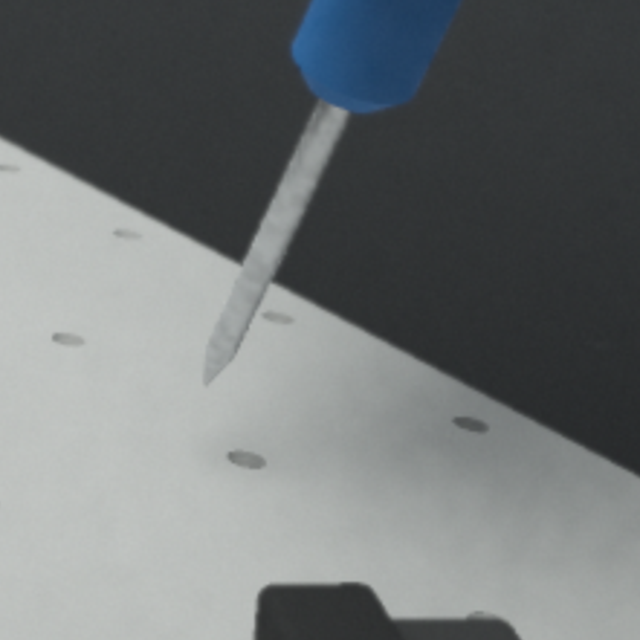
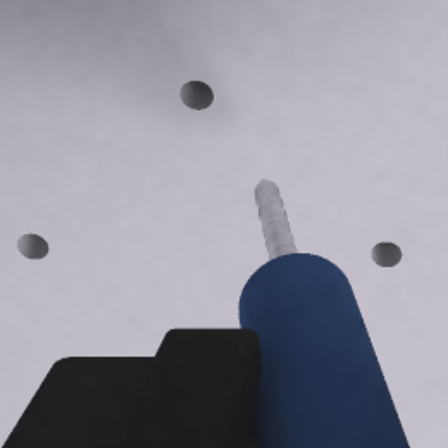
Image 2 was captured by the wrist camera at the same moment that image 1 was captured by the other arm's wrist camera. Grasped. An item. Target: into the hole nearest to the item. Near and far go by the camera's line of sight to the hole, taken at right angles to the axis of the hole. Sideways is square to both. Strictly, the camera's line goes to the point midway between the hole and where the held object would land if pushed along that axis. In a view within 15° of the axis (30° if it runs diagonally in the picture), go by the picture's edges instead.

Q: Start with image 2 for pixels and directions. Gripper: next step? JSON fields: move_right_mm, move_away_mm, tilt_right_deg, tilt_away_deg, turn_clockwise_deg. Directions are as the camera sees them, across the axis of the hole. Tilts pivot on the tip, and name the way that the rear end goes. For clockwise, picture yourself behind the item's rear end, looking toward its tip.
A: {"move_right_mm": -9.5, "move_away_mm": -1.5, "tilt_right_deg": -9, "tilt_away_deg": 16, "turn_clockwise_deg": 0}
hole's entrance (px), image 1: x=246, y=459
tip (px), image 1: x=204, y=385
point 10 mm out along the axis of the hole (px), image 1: x=268, y=358
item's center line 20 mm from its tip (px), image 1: x=294, y=193
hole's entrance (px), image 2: x=196, y=95
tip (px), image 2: x=263, y=180
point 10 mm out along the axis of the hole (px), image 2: x=177, y=141
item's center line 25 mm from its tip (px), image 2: x=288, y=276
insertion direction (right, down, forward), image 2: [-0.01, -0.47, 0.88]
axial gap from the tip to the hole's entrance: 9.5 mm
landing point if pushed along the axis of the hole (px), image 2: x=276, y=134
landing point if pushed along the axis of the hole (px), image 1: x=184, y=485
